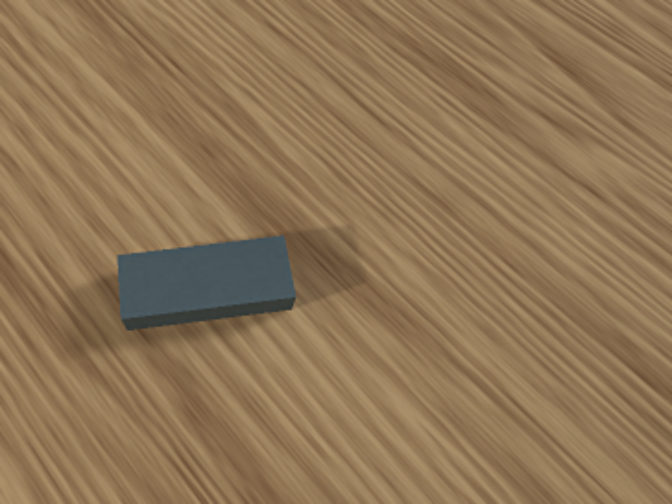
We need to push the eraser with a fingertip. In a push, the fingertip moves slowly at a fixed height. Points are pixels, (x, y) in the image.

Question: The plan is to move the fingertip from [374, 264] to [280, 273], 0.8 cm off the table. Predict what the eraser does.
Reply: It slides along with almost no turn.
